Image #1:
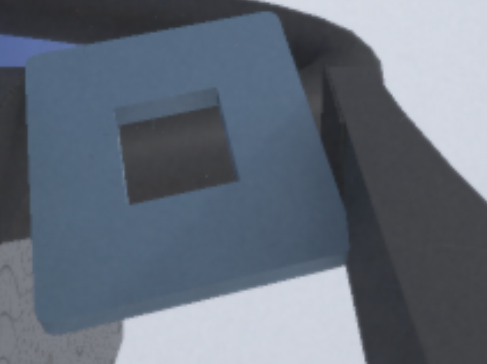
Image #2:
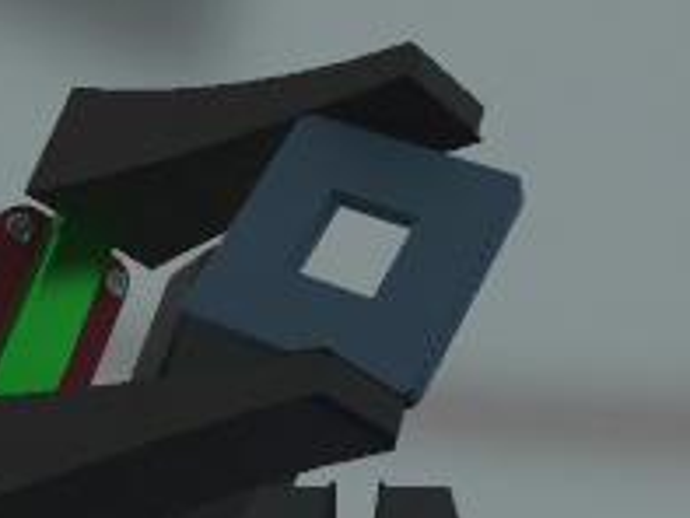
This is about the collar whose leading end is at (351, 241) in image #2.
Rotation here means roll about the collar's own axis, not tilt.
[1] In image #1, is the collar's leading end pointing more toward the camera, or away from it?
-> Away

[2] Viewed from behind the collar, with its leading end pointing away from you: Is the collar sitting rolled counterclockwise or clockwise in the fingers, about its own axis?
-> Counterclockwise

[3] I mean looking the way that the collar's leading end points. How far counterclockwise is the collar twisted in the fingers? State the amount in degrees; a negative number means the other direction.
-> 13

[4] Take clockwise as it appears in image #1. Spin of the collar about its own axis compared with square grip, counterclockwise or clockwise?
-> Counterclockwise
